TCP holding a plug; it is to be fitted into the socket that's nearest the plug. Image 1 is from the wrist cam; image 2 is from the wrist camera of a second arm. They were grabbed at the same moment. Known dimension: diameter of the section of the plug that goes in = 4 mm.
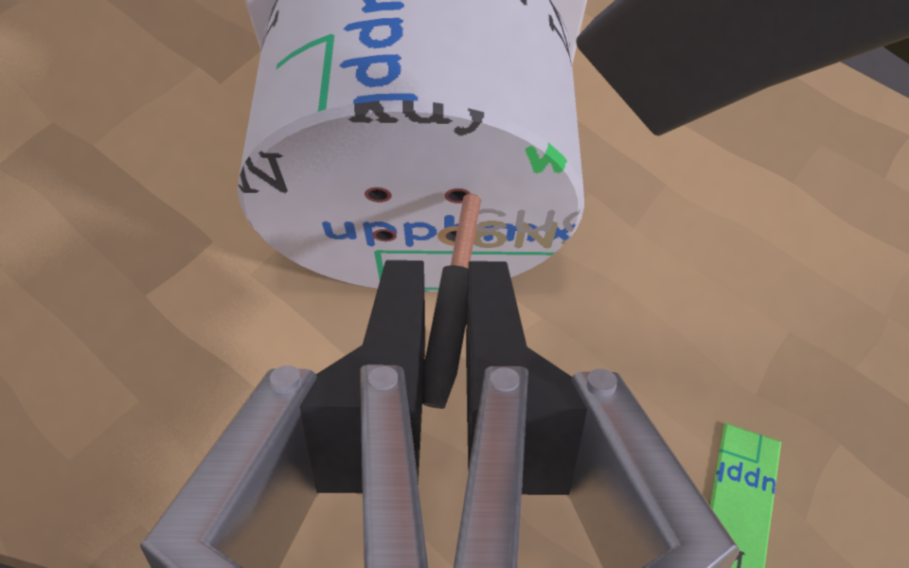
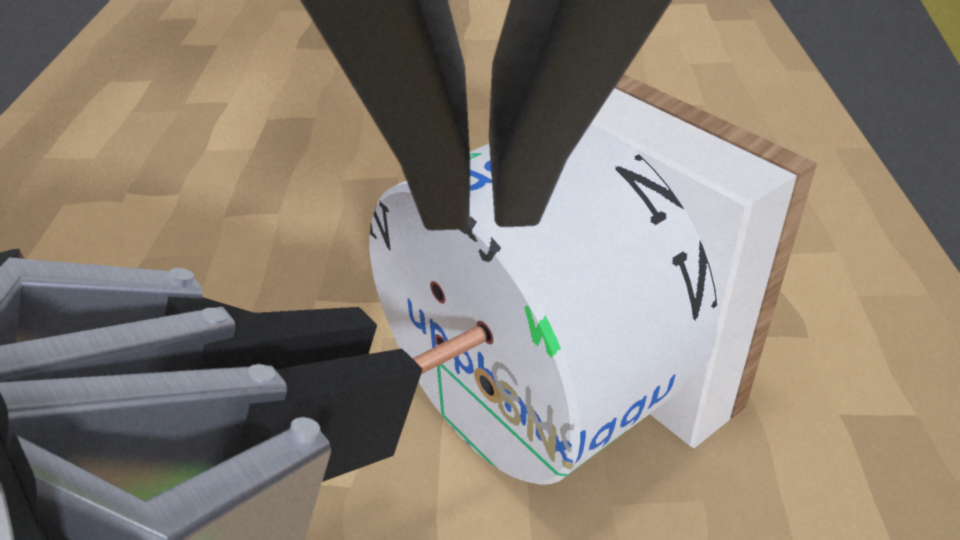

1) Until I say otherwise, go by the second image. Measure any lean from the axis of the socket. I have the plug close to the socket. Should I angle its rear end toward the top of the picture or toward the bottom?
Bottom
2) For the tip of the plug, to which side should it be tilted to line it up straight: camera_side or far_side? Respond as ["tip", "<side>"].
["tip", "far_side"]
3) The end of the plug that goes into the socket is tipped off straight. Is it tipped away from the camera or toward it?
toward
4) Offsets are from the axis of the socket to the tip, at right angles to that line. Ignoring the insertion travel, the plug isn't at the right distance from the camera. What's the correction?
Move it farther from the camera.
